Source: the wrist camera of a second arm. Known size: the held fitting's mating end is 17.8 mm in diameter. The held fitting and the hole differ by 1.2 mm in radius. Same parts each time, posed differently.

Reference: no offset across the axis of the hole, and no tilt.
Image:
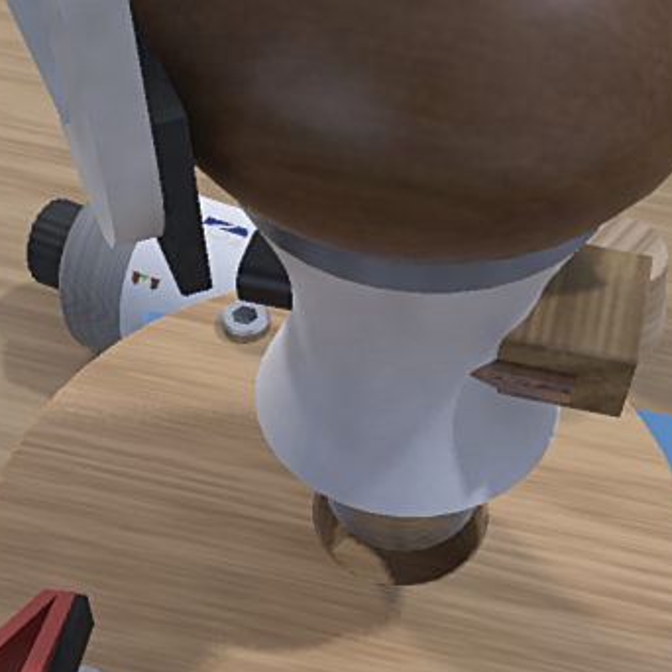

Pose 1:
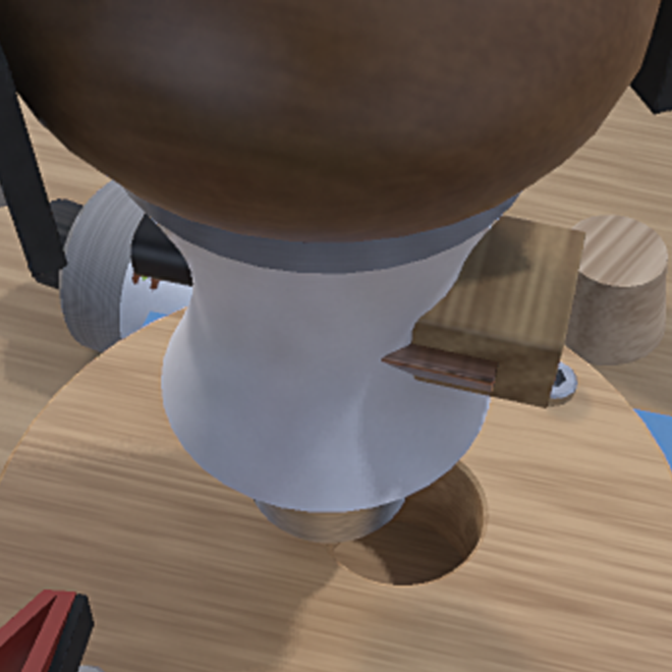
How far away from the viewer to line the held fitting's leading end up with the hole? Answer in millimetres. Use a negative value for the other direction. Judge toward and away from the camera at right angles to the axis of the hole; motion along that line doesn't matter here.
3.1
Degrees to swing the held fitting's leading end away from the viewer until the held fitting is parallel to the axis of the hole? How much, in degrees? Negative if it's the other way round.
-2
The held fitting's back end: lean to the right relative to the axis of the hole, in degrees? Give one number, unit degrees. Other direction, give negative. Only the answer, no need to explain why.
1
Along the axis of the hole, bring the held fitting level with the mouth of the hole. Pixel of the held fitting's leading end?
(331, 530)
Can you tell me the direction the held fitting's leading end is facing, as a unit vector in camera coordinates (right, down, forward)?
[-0.06, 0.53, 0.84]

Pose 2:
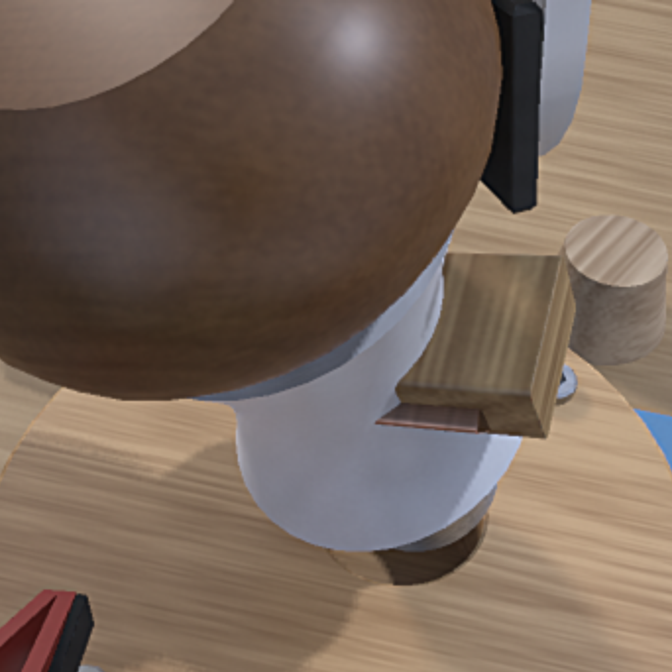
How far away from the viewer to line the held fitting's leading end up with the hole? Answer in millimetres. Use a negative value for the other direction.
-0.5
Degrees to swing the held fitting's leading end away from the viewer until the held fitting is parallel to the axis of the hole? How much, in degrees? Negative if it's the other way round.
-10
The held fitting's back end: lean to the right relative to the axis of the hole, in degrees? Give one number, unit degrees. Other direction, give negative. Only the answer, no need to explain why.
-18
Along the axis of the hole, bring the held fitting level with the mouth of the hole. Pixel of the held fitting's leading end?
(423, 508)
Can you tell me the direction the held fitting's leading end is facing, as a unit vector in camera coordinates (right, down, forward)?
[0.27, 0.41, 0.87]
